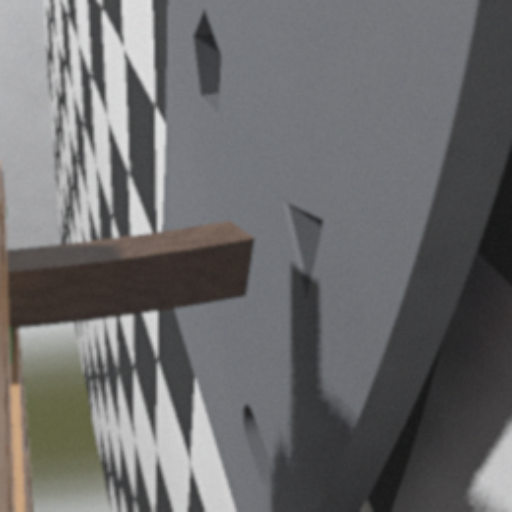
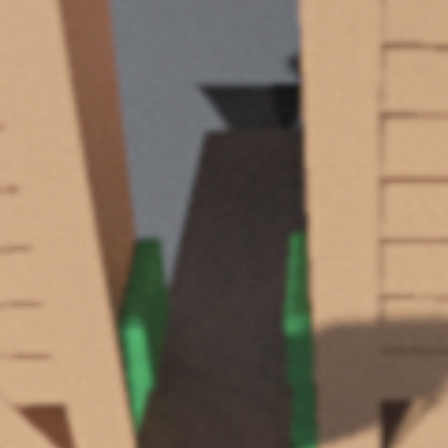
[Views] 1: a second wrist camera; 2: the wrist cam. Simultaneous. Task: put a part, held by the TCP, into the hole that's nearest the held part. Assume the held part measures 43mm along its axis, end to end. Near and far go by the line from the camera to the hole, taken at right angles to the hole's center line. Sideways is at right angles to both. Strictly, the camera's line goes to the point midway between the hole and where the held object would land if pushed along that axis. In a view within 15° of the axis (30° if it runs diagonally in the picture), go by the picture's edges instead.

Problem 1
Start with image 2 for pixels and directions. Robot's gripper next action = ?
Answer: It's lined up and straight, so slide it straight in.
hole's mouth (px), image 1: (303, 239)
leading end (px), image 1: (243, 251)
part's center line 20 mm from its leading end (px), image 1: (31, 281)
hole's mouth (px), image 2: (270, 118)
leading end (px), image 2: (263, 157)
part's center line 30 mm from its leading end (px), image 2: (223, 420)
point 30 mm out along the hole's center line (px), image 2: (232, 354)
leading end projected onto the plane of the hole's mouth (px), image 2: (270, 118)
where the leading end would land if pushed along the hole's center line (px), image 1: (303, 240)

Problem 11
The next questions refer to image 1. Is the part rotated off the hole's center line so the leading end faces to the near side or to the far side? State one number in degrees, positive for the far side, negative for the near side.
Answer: 0.0
